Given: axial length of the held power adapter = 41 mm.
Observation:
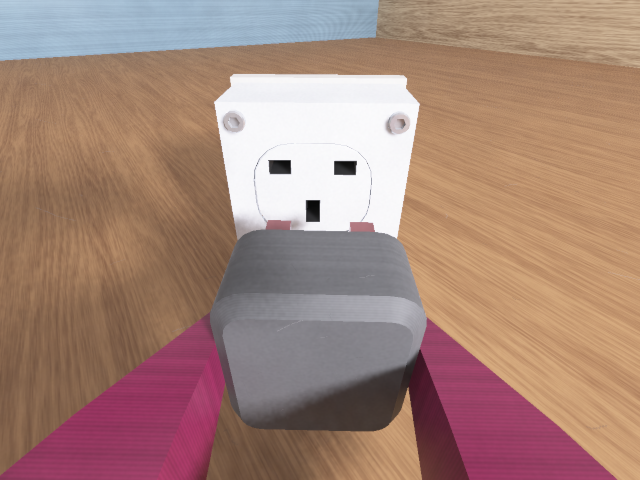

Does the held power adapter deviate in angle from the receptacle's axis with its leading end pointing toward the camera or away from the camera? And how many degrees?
0.0°

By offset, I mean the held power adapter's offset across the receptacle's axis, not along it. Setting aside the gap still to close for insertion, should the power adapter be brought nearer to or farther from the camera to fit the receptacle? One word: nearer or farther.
nearer

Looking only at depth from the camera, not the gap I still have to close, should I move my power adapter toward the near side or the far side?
Toward the near side.

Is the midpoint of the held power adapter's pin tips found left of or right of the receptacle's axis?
right

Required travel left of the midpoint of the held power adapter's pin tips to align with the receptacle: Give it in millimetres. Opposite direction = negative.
3.0

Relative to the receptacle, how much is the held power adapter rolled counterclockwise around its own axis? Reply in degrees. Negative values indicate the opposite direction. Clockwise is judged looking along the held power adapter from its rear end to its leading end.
-0.8

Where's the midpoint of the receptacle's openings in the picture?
[312, 192]

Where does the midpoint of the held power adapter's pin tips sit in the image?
[319, 253]

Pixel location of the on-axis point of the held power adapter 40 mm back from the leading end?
[316, 381]

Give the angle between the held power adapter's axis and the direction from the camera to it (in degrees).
37.8°

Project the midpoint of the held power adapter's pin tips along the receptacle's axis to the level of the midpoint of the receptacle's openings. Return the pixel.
[320, 203]
